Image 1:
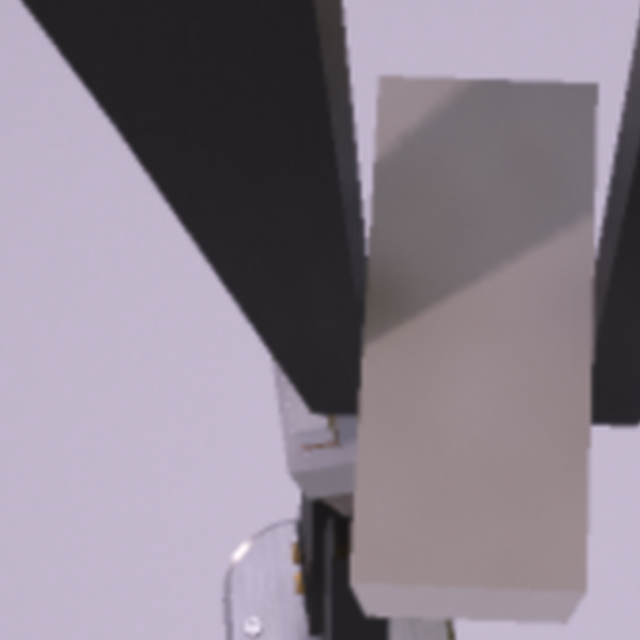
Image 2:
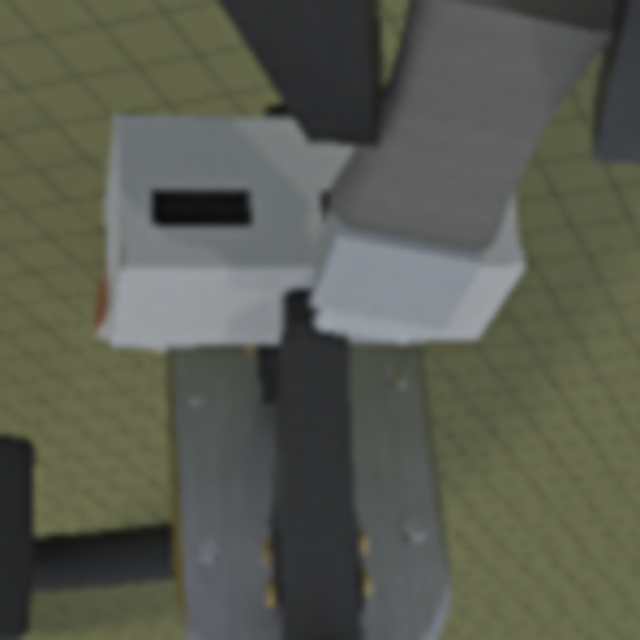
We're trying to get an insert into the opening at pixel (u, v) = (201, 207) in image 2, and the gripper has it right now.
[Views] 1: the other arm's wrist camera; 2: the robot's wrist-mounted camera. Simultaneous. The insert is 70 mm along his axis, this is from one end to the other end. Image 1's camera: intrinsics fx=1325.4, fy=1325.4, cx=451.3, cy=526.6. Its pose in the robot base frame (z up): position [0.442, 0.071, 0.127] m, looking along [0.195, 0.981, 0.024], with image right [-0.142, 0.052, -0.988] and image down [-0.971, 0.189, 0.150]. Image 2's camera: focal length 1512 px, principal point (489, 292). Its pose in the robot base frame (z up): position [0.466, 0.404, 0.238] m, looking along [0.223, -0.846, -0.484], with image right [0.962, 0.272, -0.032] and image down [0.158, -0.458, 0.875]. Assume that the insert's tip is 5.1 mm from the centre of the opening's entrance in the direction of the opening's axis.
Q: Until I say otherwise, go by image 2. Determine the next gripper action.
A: Swing the insert's back end 3 degrees closer to the camera, pivoting on its tip. Turn it 12 degrees counterclockwise, as seen from its back end. Move the insert 24.8 mm left and 10.8 mm farther from the camera. Then guide it straight in.
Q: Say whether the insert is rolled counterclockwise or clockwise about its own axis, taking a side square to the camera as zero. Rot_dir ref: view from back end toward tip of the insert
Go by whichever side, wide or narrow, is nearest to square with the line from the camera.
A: Counterclockwise
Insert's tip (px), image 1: (303, 383)
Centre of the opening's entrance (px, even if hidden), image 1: (447, 529)
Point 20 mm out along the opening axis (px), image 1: (449, 558)
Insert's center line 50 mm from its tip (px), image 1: (352, 471)
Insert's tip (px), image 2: (363, 321)
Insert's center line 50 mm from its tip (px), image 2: (465, 106)
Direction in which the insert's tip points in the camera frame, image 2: [-0.28, 0.46, 0.85]
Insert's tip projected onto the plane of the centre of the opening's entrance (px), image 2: (355, 336)
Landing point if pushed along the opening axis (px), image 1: (298, 371)
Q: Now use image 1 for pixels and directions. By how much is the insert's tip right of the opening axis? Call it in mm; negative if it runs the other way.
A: -12.8
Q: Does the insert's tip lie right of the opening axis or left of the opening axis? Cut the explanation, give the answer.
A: Left
